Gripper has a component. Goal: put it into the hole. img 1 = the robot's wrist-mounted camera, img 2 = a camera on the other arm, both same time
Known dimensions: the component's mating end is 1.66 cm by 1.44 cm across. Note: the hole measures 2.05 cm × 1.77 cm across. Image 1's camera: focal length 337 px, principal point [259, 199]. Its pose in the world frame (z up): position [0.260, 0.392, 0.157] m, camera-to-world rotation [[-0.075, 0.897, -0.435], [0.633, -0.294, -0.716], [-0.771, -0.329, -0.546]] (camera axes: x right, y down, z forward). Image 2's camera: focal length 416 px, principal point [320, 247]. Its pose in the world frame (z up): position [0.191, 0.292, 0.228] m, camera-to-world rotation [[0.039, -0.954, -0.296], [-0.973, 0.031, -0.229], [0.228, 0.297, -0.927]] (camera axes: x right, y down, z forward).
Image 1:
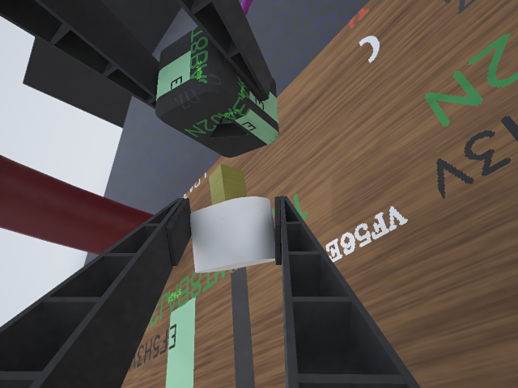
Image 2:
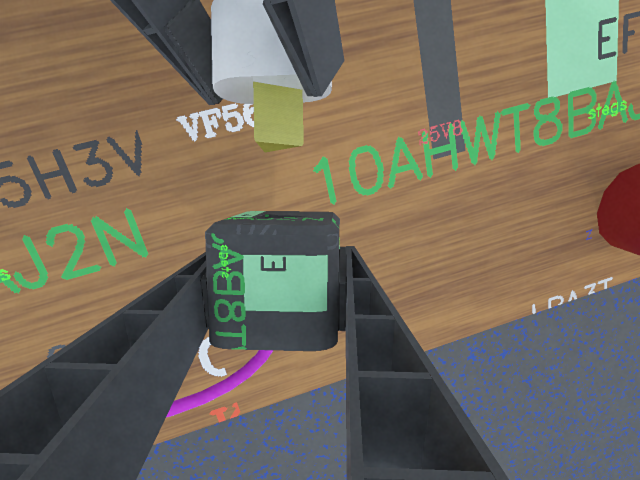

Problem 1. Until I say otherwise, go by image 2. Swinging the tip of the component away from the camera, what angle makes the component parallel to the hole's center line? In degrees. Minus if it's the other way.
9
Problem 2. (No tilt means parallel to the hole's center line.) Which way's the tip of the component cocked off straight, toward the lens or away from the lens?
Toward
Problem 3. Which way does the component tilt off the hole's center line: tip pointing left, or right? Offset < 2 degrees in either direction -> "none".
none
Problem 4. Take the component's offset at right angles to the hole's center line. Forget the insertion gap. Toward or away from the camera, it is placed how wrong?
Too much toward the camera
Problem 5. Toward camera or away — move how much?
2.6 mm away from the camera.
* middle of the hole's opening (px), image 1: [227, 130]
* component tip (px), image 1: [224, 170]
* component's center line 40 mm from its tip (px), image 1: [235, 257]
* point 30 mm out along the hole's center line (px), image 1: [227, 186]
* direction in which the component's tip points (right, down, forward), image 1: [-0.15, -0.96, 0.25]
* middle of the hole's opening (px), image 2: [276, 216]
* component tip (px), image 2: [274, 146]
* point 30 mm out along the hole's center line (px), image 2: [275, 125]
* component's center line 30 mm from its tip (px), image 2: [272, 54]
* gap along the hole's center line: 22.8 mm
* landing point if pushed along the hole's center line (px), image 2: [275, 216]
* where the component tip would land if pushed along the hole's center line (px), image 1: [224, 127]
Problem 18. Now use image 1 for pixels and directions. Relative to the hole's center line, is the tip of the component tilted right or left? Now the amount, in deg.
left, 7 degrees
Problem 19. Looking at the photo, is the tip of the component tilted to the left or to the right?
To the left.
